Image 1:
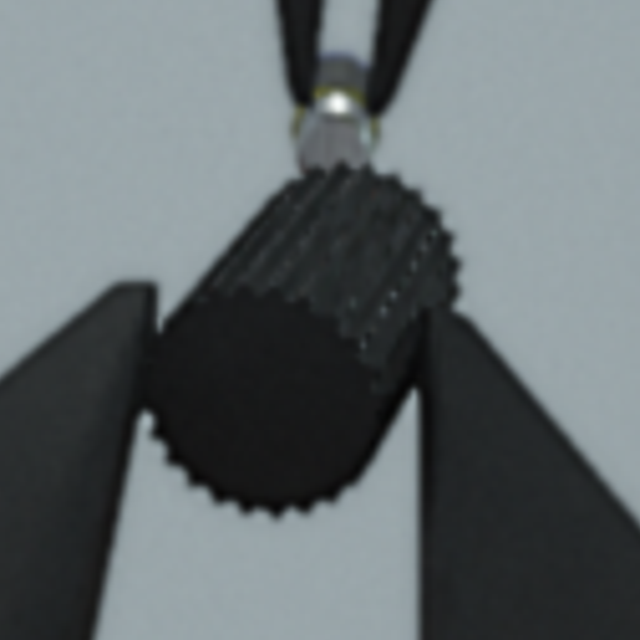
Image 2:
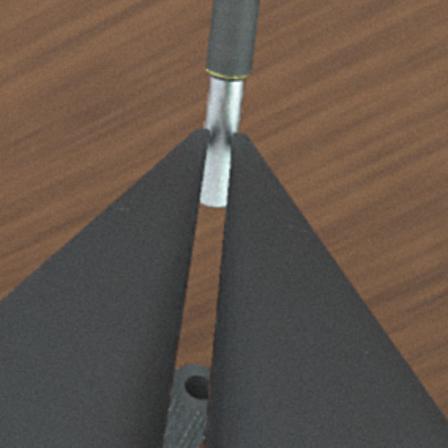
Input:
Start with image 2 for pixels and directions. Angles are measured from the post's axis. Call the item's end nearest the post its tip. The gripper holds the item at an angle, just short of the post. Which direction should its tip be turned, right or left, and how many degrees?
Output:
Left, 12 degrees
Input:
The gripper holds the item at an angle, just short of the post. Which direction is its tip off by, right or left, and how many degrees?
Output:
Right, 12 degrees
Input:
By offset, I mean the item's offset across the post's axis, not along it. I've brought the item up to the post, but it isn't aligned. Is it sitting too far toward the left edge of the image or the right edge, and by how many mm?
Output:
The right edge, 2 mm
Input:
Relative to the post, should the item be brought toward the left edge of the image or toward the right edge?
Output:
It should be brought toward the left edge.
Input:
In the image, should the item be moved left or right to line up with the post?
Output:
Left
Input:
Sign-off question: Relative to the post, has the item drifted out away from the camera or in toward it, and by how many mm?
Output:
Out away from the camera, 3 mm
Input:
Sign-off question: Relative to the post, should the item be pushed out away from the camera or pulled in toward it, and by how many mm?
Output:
In toward the camera, 3 mm
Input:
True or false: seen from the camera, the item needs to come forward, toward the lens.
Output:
True
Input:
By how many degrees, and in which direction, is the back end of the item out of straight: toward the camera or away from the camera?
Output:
15°, away from the camera
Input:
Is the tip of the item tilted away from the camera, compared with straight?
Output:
No
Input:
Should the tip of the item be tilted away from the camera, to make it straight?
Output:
Yes
